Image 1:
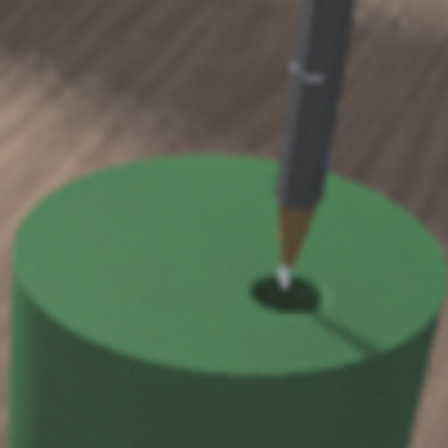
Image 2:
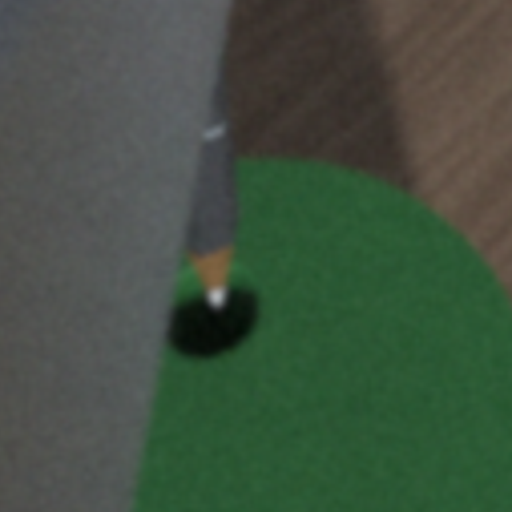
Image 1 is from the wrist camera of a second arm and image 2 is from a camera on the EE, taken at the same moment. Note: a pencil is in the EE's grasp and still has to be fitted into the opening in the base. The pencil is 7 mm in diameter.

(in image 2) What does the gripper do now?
It's lined up and straight, so slide it straight in.
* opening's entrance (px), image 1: (288, 292)
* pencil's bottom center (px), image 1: (284, 285)
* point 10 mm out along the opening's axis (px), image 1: (297, 236)
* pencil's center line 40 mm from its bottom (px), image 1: (323, 36)
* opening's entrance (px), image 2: (210, 308)
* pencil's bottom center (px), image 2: (217, 301)
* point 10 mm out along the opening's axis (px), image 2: (203, 261)
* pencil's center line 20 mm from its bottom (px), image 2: (205, 201)
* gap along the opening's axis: 2 mm
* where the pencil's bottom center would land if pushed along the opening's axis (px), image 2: (218, 308)
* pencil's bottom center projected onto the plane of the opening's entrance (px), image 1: (283, 293)
